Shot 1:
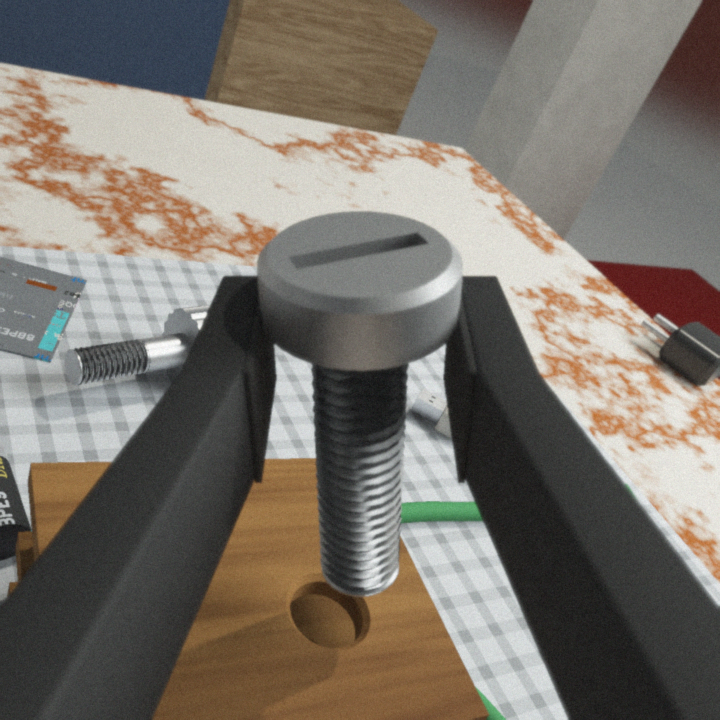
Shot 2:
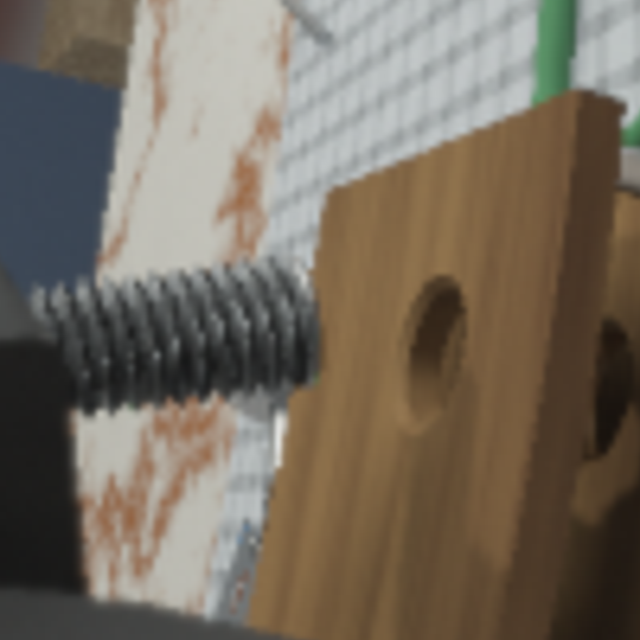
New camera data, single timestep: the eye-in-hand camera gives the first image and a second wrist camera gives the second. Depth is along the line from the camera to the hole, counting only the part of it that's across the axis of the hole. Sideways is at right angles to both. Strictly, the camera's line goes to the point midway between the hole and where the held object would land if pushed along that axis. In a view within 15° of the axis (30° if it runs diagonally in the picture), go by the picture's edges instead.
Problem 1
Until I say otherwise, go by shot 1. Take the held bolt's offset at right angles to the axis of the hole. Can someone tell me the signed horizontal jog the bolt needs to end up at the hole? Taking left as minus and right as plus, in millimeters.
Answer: -1.2 mm

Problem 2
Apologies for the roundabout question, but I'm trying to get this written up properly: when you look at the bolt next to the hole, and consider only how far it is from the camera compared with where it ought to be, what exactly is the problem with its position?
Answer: It's too close to the camera

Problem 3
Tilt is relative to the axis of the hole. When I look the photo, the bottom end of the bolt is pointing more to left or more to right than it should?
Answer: right

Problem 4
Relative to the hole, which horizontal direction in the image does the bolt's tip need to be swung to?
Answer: Left

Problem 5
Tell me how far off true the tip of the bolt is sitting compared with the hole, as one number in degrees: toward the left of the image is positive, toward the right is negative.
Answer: -19°

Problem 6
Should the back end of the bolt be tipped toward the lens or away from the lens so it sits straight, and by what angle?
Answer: Away from the lens, 9°

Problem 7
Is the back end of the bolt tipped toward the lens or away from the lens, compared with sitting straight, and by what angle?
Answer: Toward the lens, 9°

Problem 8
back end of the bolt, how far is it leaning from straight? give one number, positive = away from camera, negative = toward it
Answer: -9°
